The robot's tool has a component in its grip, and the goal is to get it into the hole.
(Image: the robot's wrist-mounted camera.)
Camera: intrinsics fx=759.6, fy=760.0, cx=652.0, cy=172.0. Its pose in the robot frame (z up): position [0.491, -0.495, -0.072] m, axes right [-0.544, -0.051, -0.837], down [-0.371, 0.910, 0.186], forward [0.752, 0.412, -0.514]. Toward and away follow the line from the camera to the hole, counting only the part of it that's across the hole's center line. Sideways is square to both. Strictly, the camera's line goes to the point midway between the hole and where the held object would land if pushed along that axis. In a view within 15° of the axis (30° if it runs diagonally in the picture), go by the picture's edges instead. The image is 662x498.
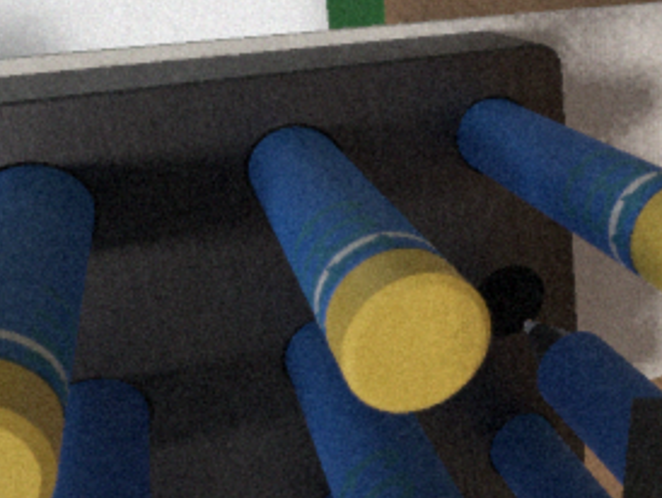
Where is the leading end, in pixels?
(527, 323)
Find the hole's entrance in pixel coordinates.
(509, 300)
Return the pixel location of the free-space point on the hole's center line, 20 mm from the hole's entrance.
(546, 336)
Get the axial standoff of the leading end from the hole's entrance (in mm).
9.1
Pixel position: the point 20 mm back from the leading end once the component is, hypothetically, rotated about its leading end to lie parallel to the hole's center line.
(568, 363)
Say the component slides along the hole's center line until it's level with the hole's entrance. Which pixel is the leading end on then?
(511, 307)
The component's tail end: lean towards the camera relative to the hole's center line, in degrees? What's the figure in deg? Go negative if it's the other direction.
0
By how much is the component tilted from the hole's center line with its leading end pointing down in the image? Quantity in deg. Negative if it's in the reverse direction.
0
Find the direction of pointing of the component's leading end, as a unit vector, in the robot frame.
[0.99, 0.14, 0.00]
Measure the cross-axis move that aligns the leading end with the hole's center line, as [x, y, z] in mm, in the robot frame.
[0.3, -1.9, 0.3]
